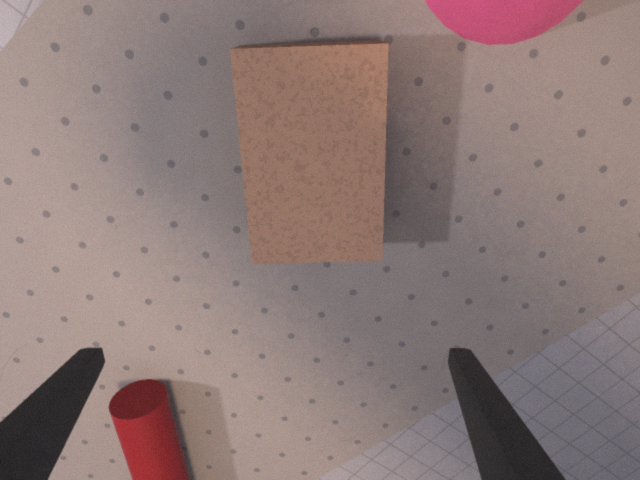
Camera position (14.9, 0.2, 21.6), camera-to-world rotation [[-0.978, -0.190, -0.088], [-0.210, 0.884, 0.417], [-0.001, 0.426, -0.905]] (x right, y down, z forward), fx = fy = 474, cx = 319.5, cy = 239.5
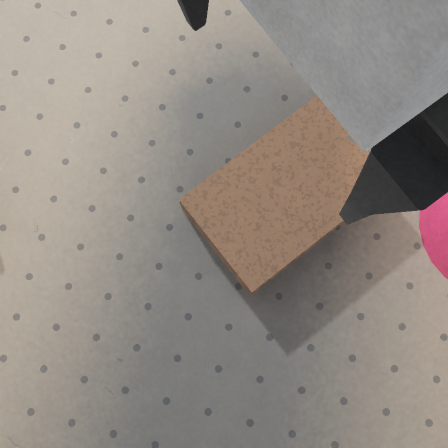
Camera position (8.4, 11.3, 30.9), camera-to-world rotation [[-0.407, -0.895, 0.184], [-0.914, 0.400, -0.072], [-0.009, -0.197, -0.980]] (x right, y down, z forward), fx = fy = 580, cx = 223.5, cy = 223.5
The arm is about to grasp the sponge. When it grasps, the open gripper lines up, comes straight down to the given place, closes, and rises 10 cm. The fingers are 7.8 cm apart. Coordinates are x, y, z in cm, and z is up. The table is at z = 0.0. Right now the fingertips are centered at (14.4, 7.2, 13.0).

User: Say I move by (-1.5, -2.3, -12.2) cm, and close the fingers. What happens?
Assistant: A finger hits the sponge on the way in.

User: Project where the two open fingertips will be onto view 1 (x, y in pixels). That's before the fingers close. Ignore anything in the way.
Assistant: (254, 141) and (431, 141)

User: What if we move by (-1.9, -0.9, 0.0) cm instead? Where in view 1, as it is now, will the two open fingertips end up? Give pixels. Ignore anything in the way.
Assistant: (190, 338) and (541, 339)

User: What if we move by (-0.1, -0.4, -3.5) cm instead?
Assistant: (157, 267) and (426, 267)

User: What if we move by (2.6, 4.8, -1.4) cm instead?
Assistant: (29, 436) and (297, 437)

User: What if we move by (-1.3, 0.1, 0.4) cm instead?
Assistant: (157, 380) and (510, 380)

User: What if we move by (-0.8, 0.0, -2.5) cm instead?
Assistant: (171, 302) and (455, 302)

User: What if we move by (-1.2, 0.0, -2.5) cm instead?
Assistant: (186, 303) and (468, 304)
